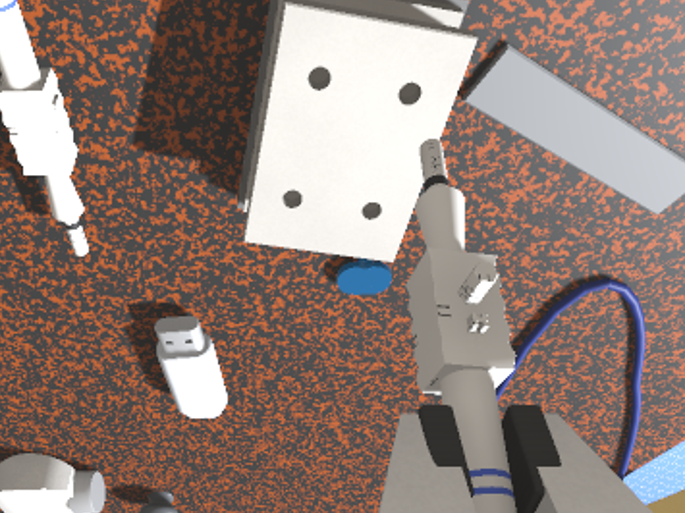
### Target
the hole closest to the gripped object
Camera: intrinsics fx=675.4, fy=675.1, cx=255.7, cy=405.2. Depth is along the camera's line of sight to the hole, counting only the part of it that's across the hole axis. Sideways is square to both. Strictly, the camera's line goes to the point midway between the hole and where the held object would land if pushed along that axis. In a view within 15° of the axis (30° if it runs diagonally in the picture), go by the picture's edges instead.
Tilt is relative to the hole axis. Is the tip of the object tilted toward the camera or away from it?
toward
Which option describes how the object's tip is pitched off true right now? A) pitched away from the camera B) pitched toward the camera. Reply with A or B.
B
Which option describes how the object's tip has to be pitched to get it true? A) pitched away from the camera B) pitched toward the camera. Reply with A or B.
A
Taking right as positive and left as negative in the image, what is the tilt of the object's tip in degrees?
8°
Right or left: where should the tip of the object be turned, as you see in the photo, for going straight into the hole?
left
